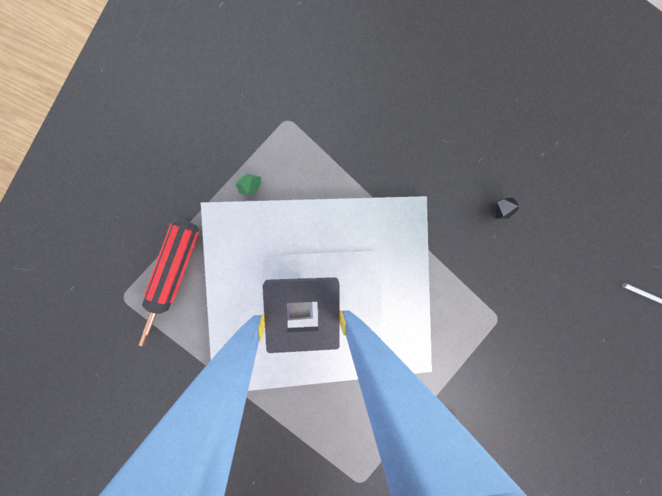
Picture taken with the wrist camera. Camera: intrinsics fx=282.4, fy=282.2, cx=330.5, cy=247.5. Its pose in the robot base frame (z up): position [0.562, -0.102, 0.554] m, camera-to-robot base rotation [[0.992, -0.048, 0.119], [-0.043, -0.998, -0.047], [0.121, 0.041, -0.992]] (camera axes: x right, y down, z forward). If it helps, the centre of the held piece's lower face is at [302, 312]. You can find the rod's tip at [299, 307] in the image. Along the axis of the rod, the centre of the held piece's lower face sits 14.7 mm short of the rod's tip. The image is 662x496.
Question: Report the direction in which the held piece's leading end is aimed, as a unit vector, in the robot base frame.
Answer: [0.04, 0.15, -0.99]

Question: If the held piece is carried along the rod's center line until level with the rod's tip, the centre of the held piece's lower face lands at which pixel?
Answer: [302, 307]

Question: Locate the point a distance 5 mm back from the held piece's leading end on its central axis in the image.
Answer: [302, 316]

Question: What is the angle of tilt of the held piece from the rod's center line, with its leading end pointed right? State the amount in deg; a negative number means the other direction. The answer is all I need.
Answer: +2

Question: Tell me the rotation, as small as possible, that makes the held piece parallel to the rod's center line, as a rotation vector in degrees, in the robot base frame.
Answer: [-8, 2, 0]

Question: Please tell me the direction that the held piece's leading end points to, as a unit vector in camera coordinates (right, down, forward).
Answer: [-0.09, -0.19, 0.98]

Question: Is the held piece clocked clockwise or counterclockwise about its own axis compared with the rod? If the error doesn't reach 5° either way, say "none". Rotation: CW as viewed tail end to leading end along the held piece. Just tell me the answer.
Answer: none

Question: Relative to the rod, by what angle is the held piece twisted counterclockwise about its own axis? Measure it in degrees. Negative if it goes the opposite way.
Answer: -1

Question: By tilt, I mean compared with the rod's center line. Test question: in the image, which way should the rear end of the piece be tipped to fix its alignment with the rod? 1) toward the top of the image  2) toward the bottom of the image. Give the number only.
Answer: 1

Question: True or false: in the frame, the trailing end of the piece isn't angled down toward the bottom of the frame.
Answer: False

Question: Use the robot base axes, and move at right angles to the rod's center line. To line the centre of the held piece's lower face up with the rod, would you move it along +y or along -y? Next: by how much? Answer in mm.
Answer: 0 mm
